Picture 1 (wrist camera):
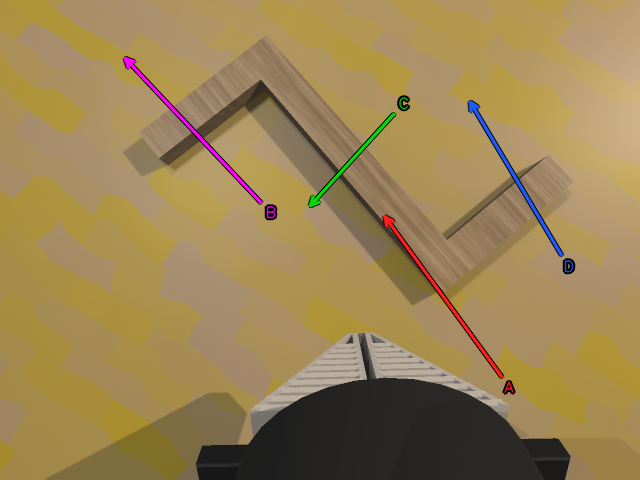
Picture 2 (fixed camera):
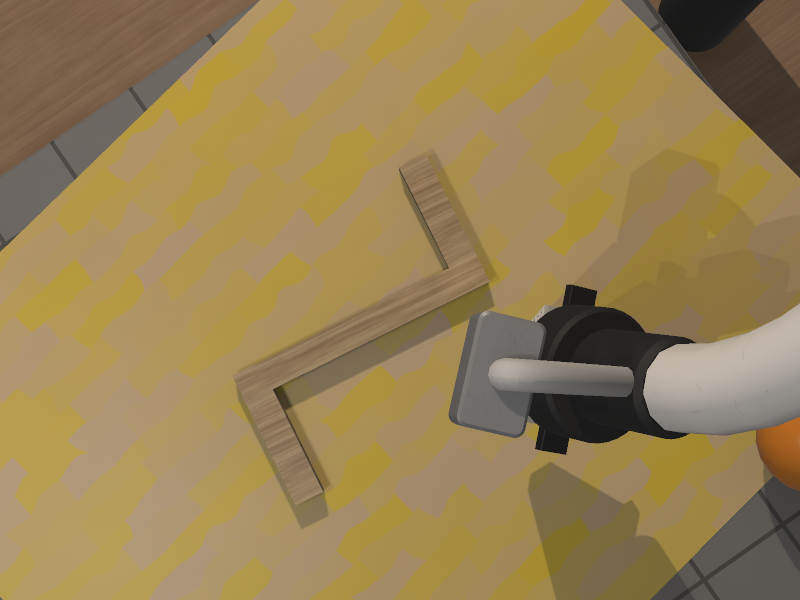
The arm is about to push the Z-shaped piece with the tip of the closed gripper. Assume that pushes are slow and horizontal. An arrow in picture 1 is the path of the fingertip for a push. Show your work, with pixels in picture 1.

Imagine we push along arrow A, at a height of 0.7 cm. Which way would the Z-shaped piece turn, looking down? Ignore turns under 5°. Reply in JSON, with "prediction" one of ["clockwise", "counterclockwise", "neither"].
Center of mass: [350, 160]
Path: [501, 376] to [385, 217]
Looking along the push, its line passes 0.3 cm left of the center of mass.
That leaves almost no lever to turn it.
Answer: {"prediction": "neither"}
